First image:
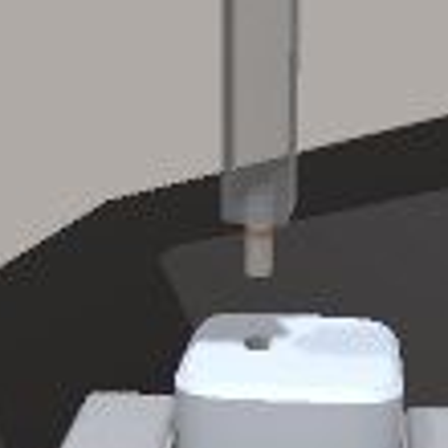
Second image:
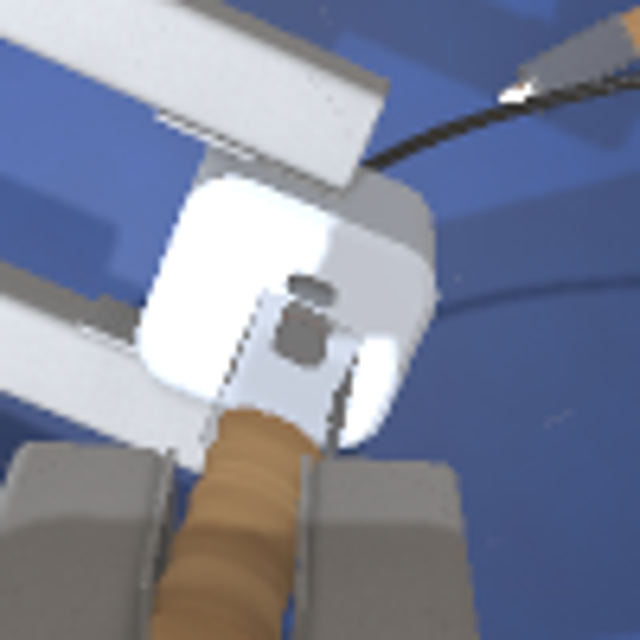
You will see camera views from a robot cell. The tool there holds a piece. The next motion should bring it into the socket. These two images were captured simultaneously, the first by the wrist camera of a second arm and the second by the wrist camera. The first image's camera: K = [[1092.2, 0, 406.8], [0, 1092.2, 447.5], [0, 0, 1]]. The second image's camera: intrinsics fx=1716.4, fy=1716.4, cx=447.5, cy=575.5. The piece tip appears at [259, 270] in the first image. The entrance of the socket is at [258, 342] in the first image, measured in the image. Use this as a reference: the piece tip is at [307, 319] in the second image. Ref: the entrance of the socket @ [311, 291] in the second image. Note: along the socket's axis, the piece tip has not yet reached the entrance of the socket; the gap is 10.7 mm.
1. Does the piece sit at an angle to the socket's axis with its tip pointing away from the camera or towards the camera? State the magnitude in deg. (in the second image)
Away, 1°
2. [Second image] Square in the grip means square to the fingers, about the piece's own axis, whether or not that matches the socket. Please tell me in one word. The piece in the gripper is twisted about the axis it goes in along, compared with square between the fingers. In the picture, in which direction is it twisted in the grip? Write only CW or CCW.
CW
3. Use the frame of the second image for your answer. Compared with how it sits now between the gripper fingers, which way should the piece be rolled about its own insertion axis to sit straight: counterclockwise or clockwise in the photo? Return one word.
counterclockwise
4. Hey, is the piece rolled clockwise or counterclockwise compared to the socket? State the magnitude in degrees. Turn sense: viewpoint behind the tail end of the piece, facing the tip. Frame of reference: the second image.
Unclear from this view: somewhere between 17° clockwise and 13° counterclockwise. A closer look or another angle would help.
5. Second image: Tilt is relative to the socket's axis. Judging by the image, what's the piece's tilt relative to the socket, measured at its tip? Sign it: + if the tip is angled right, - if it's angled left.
3°
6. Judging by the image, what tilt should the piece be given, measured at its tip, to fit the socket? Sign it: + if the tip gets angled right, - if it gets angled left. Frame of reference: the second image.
-3°
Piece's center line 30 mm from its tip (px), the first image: [261, 43]
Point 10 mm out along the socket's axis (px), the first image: [259, 274]
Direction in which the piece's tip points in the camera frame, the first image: [-0.07, 0.90, 0.44]
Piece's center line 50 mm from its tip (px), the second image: [258, 480]
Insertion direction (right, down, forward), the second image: [-0.02, -0.47, 0.88]
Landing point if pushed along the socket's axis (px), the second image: [311, 291]
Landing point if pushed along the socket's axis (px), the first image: [258, 342]
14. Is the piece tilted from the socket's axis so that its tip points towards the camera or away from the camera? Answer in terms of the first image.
Away
